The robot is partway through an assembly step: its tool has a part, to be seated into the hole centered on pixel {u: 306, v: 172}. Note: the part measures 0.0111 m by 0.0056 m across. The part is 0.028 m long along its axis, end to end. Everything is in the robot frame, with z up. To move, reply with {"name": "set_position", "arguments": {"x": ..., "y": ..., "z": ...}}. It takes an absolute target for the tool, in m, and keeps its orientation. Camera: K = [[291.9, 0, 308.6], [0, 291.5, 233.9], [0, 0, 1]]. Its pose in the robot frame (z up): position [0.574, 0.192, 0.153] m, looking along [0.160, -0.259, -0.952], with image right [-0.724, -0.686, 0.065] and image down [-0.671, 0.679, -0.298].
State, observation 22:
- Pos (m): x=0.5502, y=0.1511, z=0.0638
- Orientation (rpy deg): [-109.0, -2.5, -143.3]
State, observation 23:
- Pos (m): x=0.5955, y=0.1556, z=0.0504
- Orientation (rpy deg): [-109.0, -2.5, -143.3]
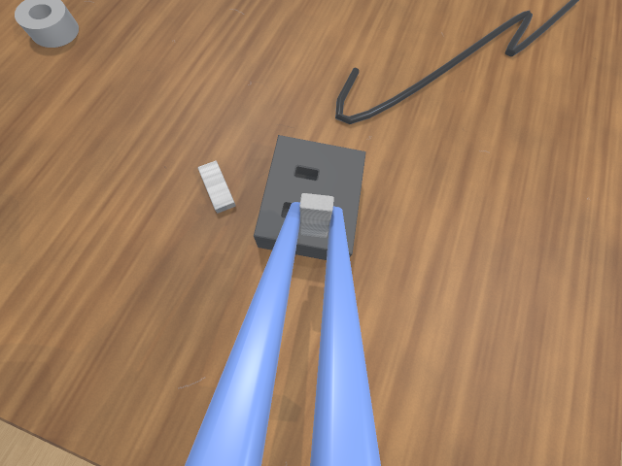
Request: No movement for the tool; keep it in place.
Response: {"name": "set_position", "arguments": {"x": 0.5955, "y": 0.1556, "z": 0.0504}}

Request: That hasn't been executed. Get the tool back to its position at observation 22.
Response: {"name": "set_position", "arguments": {"x": 0.5502, "y": 0.1511, "z": 0.0638}}
